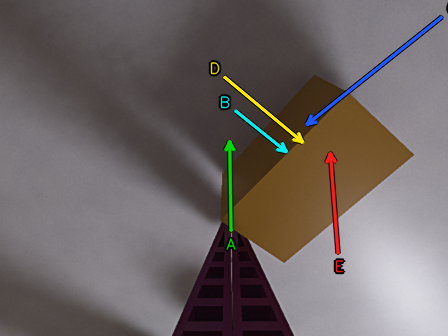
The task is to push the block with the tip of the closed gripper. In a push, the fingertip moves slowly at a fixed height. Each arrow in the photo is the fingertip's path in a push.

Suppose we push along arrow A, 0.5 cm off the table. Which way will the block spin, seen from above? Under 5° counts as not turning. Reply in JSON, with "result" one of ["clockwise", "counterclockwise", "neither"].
{"result": "clockwise"}
